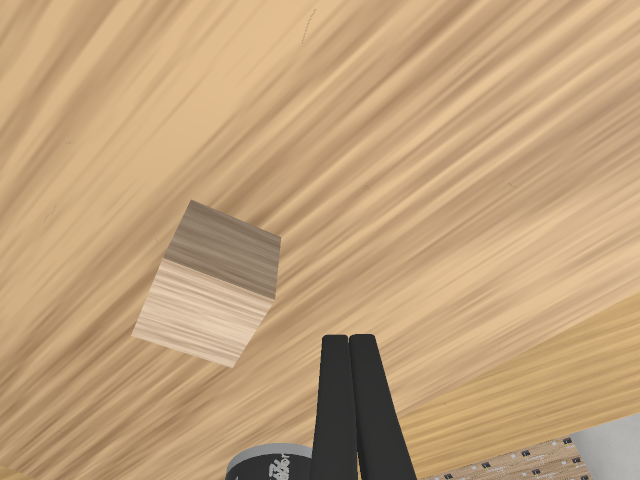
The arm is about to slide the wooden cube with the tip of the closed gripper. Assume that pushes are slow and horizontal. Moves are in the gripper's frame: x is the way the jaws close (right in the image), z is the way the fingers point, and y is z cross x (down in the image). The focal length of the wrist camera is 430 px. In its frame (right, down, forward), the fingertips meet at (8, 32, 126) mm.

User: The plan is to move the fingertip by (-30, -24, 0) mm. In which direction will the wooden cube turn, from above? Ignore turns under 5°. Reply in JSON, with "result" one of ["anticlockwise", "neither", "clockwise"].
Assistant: {"result": "anticlockwise"}

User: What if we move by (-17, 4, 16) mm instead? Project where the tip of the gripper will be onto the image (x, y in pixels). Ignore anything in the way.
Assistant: (293, 320)
